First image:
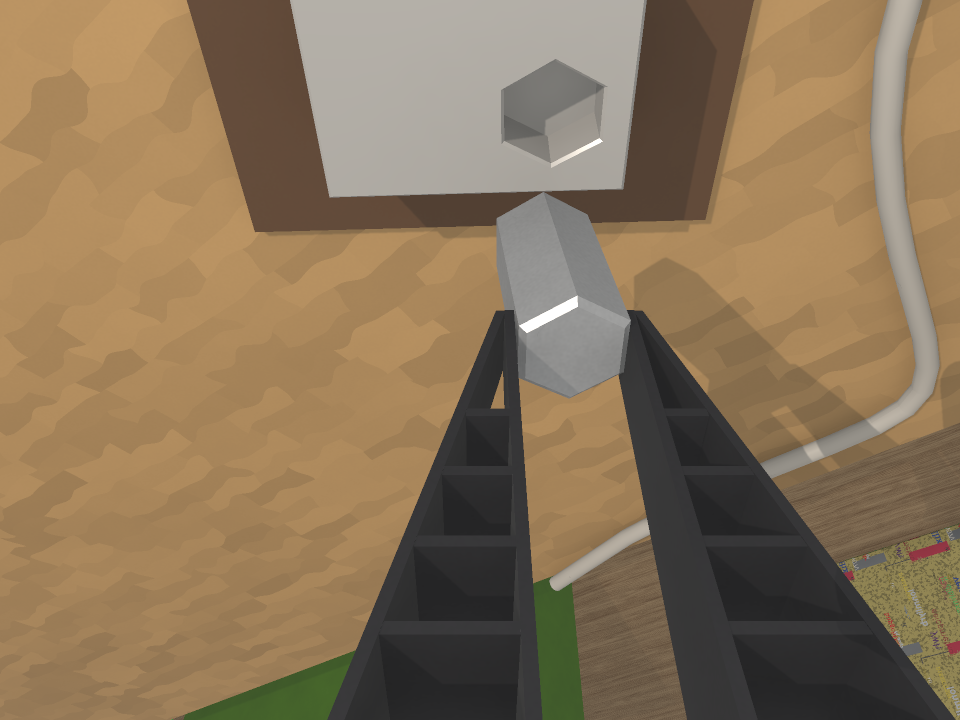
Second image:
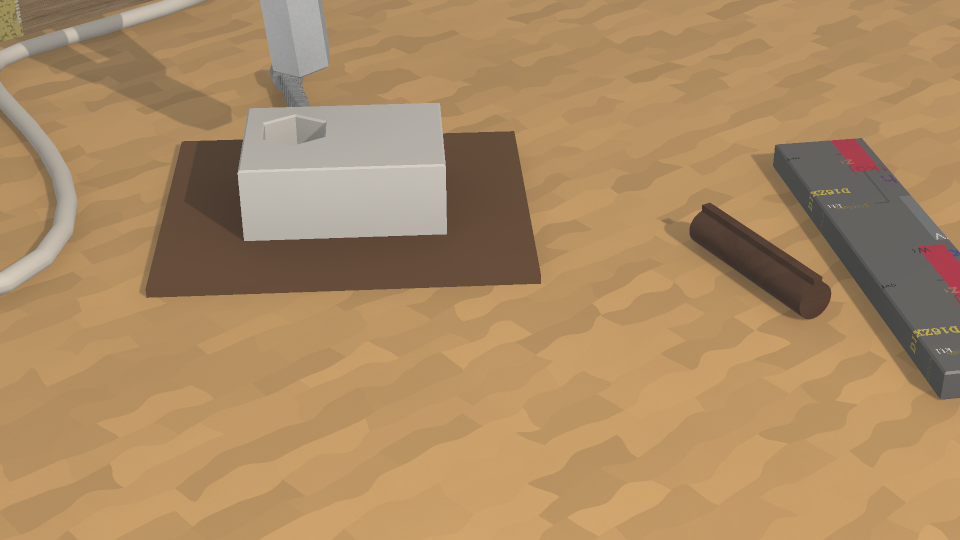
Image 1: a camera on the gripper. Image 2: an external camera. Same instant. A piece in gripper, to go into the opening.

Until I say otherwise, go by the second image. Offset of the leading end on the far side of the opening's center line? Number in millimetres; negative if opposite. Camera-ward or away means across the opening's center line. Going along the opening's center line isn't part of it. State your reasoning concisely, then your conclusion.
The second image: leading end at (302, 62), opening at (293, 129)
The first image: leading end at (540, 237), opening at (553, 116)
Let g be the gap along the axis, d the offset away from the second image's camera, and s the offset to the right in the second image
s ≈ 4.4 mm
In the second image it looks 22.5 mm out along the axis: 0.91 g + 0.42 d = 22.5
In the first image it looks 23.6 mm out along the axis: 0.51 g + 0.86 d - 0.07 s = 23.6
Solving: g = 16.4 mm, d = 18.1 mm
Final answer: 18.1

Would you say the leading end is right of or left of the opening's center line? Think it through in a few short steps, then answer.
Leading end at (302, 62), opening at (293, 129)
Gap along the axis ≈ 16.3 mm
Pushed straight in, it lands at (305, 106)
Its miss has a component of 13.0 px right
Scale that way ≈ 2.96 px/mm
Offset = 13.0 / 2.96 = 4.4 mm
Final answer: Right

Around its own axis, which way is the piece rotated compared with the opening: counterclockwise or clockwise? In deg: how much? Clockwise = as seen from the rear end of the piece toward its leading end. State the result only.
2 degrees clockwise

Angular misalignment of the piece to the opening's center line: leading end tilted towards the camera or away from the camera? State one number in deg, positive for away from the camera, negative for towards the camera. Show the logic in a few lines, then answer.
Leading end at (302, 62)
20 mm back along its center line: (293, 11)
If it were straight, that would be at (298, 6)
The difference has a component of 3.6 px towards the camera
At about 1.08 px/mm, that's 3.6 / 1.08 = 3.3 mm
Its rear end leans asin(3.3 / 20) = 9° that way, so its leading end points away from the camera
Final answer: 9

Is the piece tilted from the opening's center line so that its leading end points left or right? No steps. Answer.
Right

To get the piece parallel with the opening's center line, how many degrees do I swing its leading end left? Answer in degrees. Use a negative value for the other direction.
5
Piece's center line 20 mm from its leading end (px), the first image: (554, 287)
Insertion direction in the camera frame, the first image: [0.00, -0.73, 0.68]
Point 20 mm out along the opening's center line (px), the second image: (289, 74)
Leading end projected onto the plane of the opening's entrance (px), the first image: (536, 191)
